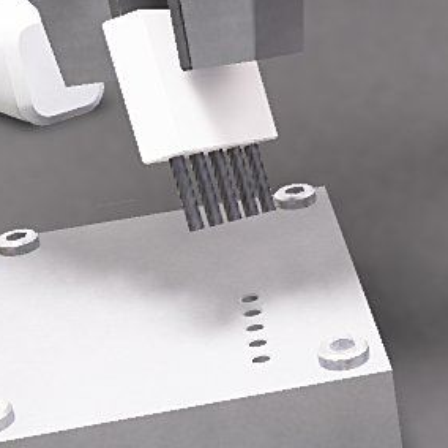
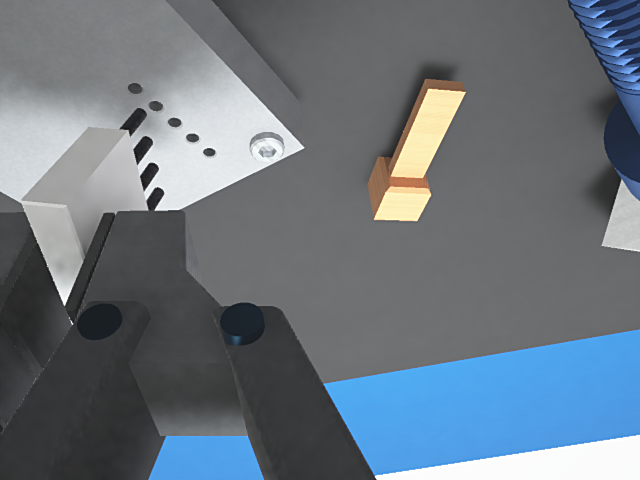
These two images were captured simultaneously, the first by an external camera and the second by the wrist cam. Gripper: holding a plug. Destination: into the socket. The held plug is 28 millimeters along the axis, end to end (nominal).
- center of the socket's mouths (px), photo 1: (254, 326)
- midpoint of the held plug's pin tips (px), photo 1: (235, 220)
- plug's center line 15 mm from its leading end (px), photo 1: (204, 113)
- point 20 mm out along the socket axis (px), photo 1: (229, 192)
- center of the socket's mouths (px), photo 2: (174, 123)
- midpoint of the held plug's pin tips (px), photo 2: (153, 167)
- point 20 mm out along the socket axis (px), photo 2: (170, 207)
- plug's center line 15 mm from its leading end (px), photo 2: (115, 221)
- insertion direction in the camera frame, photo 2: [-0.10, -0.82, 0.56]
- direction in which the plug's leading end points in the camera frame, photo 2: [0.17, -0.64, 0.75]
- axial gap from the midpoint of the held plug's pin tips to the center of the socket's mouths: 14.2 mm
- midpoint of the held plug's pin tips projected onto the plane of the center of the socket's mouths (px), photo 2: (157, 108)
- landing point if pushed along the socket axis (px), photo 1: (252, 313)
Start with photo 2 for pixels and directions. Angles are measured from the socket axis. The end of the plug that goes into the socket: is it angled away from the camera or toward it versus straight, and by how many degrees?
Away from the camera, 11°
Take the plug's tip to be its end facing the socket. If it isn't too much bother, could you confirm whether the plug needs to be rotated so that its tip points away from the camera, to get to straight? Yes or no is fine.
No
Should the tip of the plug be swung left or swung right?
It should be swung left.
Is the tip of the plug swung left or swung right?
It's swung right.
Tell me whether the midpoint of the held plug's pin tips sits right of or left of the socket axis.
left
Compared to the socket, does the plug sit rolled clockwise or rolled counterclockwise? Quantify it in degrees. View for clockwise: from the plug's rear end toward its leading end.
29° clockwise
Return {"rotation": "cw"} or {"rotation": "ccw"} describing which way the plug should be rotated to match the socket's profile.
{"rotation": "ccw"}
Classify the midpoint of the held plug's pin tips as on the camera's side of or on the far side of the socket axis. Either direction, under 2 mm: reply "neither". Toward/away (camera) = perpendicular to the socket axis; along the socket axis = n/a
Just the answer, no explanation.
camera's side
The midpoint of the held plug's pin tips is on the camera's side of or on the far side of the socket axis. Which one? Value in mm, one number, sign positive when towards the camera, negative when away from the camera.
3.3
